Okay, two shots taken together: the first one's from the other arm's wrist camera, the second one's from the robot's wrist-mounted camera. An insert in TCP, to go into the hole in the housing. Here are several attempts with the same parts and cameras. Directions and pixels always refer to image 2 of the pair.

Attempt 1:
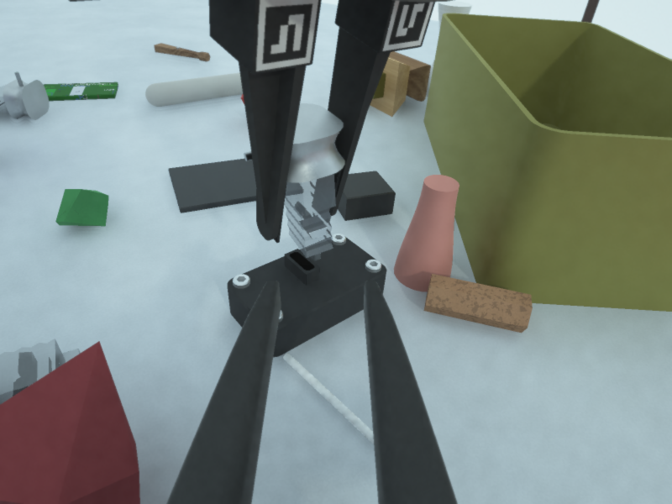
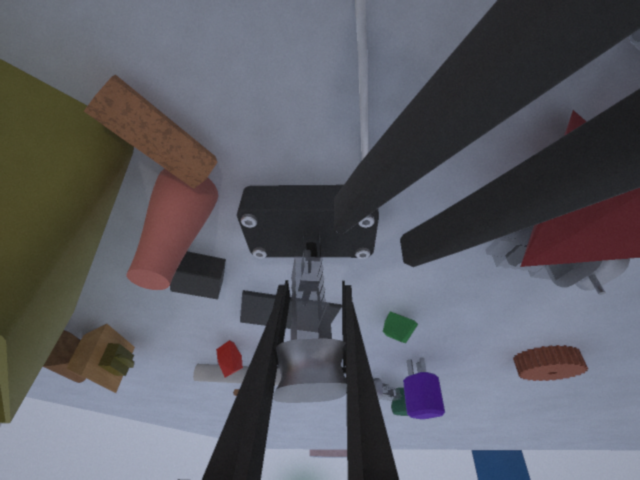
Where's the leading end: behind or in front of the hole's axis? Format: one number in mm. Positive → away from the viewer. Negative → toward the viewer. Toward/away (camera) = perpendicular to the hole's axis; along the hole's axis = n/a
-3.2
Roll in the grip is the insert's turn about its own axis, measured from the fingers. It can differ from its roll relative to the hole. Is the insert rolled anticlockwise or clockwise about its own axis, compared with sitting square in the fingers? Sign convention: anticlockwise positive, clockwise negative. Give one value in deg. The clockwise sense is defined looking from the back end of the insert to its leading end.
-12
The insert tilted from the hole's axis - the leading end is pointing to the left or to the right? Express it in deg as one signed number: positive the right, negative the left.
-6
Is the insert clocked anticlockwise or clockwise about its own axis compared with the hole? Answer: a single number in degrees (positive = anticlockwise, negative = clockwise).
-12
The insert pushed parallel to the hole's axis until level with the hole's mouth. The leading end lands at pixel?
(306, 246)
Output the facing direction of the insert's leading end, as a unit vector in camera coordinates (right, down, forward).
[-0.06, -0.80, 0.60]

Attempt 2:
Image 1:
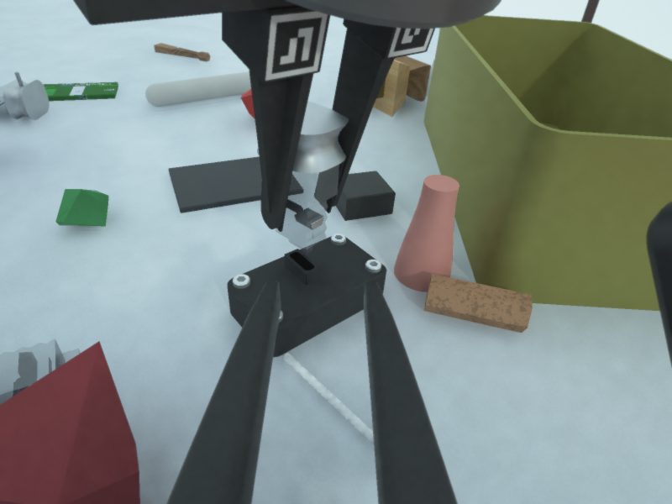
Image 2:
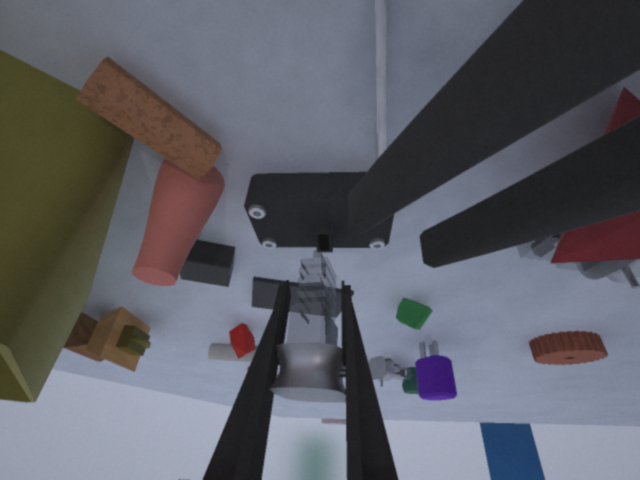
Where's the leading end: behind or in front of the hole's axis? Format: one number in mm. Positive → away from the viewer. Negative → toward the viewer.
3.2
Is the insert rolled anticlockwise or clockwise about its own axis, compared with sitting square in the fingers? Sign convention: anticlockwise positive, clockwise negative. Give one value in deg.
12
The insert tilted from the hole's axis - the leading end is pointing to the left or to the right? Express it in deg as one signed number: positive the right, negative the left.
0
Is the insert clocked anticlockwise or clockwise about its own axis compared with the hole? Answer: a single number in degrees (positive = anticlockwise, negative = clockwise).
11
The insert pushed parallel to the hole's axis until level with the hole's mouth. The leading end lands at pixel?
(320, 246)
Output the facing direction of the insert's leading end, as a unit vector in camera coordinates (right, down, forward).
[0.06, -0.83, 0.56]

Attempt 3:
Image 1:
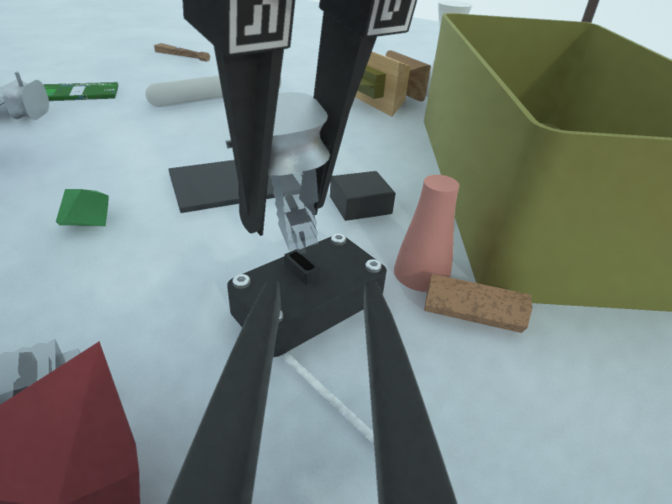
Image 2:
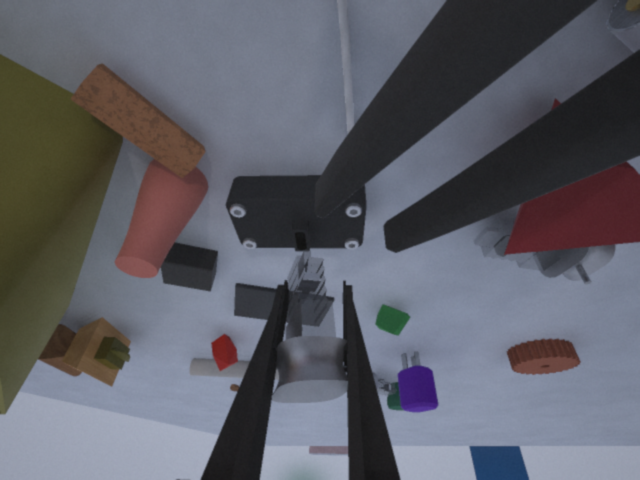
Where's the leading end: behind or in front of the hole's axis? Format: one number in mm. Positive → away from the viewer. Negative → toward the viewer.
-1.5
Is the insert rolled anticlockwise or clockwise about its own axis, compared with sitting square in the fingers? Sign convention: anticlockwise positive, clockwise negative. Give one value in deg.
-20
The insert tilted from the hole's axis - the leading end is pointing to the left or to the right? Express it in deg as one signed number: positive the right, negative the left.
-7
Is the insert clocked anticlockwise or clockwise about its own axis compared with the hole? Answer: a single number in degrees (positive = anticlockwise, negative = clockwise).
-20
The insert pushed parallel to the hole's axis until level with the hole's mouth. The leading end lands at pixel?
(305, 239)
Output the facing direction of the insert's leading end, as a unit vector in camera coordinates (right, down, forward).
[-0.08, -0.78, 0.62]

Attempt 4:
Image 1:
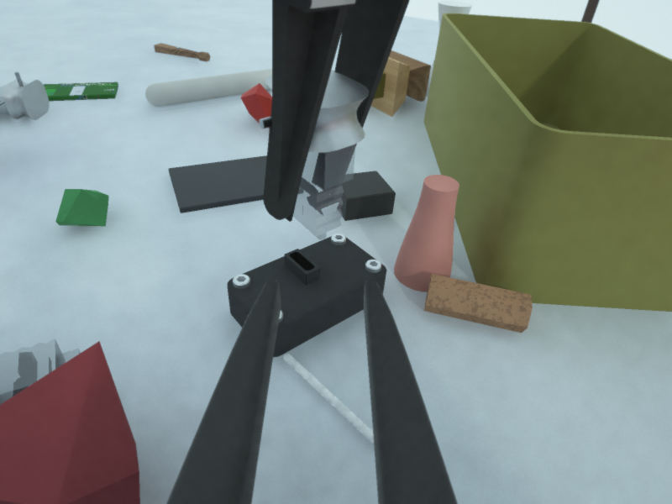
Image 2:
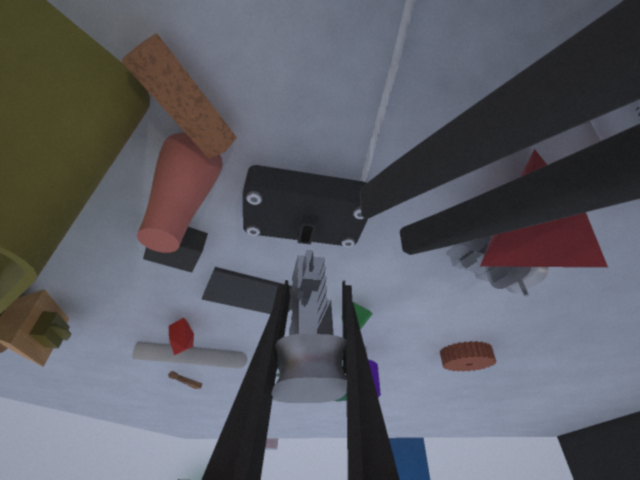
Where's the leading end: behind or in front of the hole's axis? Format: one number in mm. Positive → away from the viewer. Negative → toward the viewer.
-7.8
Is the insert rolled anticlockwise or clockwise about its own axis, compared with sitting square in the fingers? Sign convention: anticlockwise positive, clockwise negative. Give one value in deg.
-14
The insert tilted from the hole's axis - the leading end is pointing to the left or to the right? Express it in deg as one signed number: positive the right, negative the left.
-3
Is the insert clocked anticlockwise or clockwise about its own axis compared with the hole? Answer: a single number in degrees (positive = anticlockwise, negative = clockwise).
-1
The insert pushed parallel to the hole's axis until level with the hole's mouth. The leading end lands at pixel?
(309, 224)
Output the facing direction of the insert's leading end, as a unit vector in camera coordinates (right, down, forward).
[-0.04, -0.77, 0.64]

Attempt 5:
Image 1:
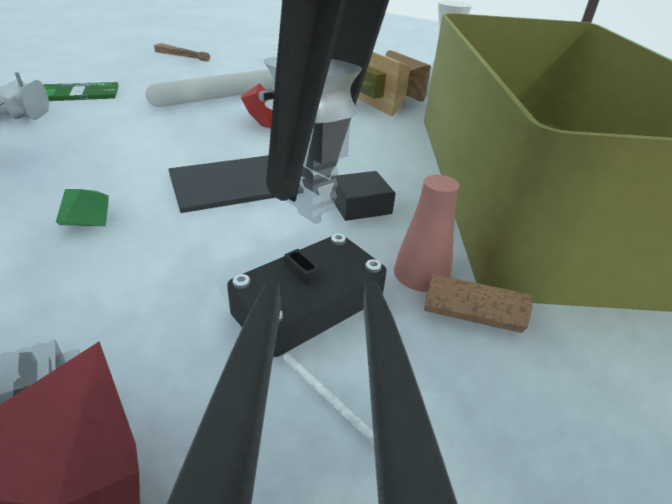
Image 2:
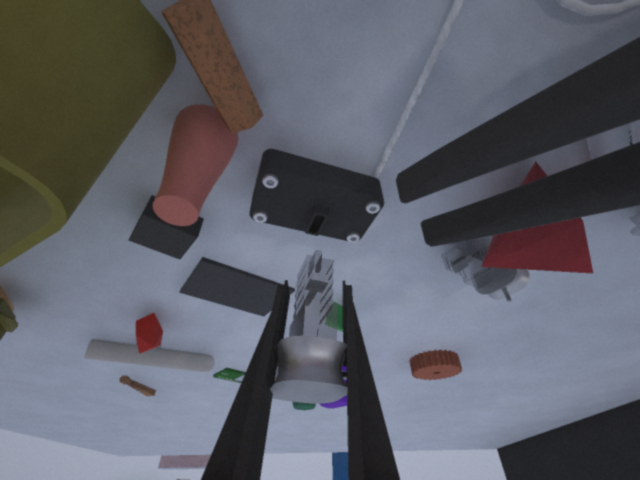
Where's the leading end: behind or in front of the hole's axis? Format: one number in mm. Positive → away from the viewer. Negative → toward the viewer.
-2.7
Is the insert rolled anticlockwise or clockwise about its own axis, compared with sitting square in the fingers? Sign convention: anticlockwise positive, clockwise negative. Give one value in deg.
-20
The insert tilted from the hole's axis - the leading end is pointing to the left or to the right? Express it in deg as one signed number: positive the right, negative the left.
3
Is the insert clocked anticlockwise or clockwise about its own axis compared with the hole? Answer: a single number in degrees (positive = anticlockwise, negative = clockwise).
2
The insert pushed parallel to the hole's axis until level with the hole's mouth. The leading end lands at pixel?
(315, 220)
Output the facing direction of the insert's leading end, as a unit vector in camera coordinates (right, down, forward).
[0.04, -0.78, 0.62]
